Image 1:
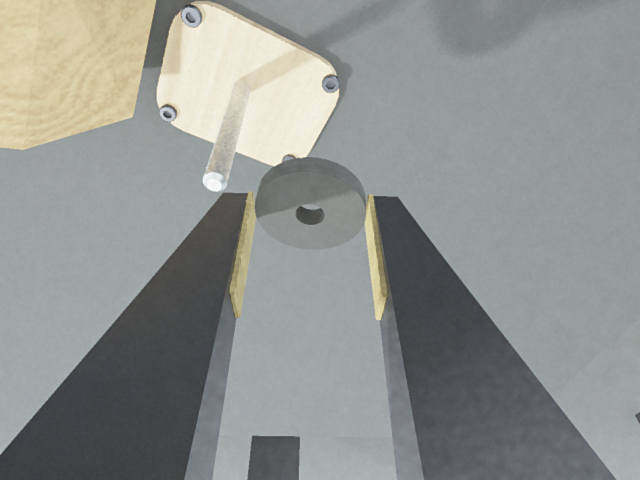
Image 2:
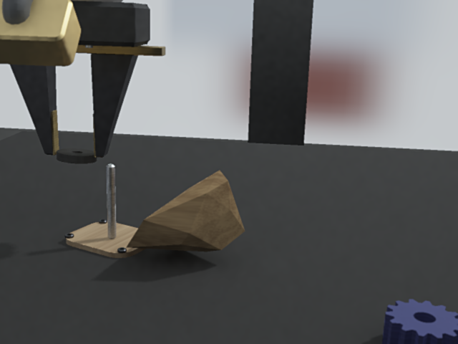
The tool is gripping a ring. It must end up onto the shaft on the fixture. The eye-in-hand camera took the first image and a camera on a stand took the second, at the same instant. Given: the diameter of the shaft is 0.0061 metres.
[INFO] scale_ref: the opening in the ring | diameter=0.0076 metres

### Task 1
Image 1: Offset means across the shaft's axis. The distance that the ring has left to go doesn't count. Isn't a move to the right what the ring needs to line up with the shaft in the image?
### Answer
No
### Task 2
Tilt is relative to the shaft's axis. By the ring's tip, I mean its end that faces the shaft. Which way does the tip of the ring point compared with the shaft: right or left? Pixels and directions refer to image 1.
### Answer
Right
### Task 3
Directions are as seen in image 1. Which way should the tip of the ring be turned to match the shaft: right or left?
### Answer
Left
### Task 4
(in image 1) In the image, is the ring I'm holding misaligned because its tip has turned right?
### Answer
Yes
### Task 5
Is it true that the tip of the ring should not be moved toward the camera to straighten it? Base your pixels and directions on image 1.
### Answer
Yes
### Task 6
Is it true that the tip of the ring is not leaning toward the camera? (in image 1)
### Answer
No
